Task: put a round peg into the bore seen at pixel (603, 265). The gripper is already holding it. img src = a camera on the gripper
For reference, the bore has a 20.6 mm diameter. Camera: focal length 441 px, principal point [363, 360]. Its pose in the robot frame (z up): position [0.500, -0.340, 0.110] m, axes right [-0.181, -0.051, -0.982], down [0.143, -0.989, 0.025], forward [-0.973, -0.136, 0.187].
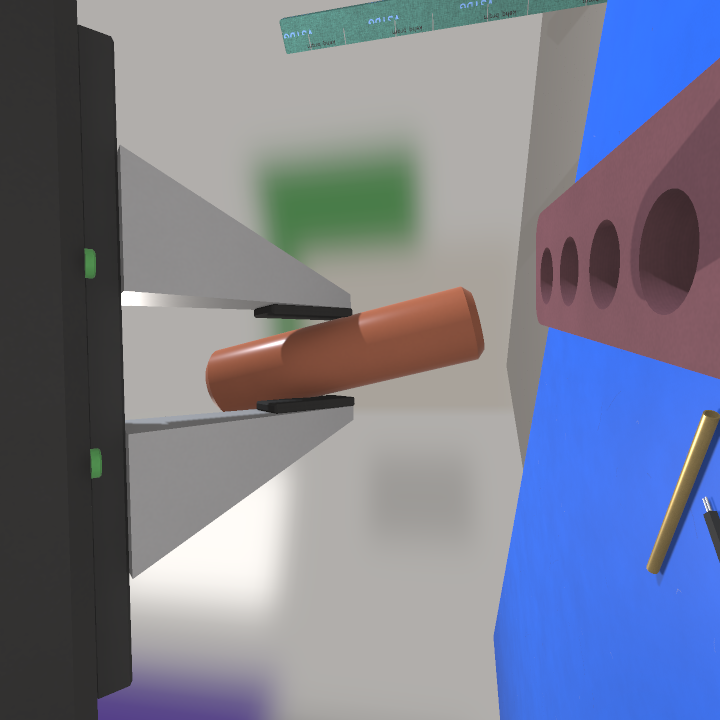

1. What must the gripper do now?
Tilt the round peg's rear end 11.8 degrees up in the image, pivoting on its tip. Shift the round peg 11.9 mm up in the image and 2.1 mm toward the camera. Then push it straight in.

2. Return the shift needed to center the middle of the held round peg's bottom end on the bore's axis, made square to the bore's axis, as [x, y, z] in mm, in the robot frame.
[2.0, 12.0, 0.0]

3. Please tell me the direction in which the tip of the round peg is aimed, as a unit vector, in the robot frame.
[-0.03, 0.21, -0.98]

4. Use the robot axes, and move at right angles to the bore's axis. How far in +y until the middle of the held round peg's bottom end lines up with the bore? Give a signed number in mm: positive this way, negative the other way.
12.0
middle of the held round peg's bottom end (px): [477, 321]
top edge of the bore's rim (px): [604, 220]
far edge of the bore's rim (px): [589, 268]
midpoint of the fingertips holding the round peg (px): [342, 357]
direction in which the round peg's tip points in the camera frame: [0.96, -0.23, -0.18]
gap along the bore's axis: 28.7 mm
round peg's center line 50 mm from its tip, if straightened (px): [290, 328]
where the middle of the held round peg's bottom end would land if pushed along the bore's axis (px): [599, 316]
